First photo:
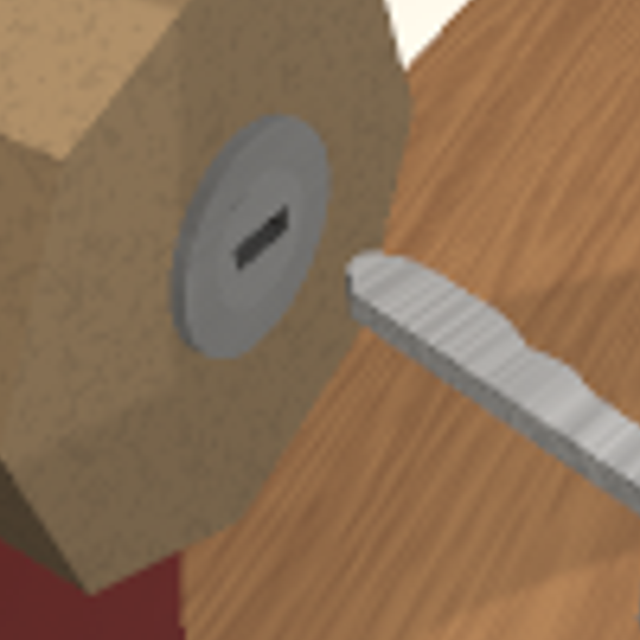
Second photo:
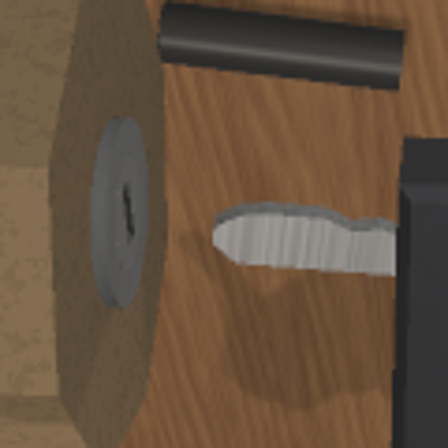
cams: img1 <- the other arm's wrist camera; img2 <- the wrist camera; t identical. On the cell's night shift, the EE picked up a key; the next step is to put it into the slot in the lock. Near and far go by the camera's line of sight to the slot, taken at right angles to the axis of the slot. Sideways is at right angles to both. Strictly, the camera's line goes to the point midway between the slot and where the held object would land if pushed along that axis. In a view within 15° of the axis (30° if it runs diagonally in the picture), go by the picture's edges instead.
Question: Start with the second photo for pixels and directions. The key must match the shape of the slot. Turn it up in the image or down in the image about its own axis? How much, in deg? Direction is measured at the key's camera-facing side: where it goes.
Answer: down, 2°
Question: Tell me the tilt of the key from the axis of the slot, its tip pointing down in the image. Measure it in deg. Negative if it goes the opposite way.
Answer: -2
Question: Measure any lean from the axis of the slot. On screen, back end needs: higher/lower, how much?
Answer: Higher, 2°
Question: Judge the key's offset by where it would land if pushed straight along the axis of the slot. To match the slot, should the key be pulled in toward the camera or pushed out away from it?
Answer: Pushed out
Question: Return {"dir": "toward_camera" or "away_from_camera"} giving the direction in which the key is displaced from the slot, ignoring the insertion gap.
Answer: {"dir": "toward_camera"}
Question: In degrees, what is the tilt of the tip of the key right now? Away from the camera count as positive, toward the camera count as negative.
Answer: -9°
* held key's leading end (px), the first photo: x=355, y=268
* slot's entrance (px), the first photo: x=260, y=239
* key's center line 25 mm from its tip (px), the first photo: x=595, y=427
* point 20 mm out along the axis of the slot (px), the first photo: x=450, y=320
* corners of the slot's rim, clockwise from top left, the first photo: x=234, y=248, x=286, y=205, x=286, y=231, x=234, y=274
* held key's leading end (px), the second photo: x=213, y=229
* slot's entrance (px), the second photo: x=128, y=212
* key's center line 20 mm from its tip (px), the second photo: x=376, y=242
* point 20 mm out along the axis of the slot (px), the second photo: x=291, y=219
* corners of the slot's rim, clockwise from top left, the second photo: x=126, y=178, x=134, y=231, x=129, y=246, x=122, y=192
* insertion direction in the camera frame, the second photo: [-1.00, -0.04, -0.02]
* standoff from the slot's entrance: 10.7 mm
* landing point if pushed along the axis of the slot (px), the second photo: x=126, y=225
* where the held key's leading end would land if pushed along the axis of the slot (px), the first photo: x=256, y=226
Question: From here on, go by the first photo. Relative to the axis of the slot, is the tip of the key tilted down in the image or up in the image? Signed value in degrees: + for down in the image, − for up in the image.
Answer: -10
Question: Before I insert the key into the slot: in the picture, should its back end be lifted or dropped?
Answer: Lifted
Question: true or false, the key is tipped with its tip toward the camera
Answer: false
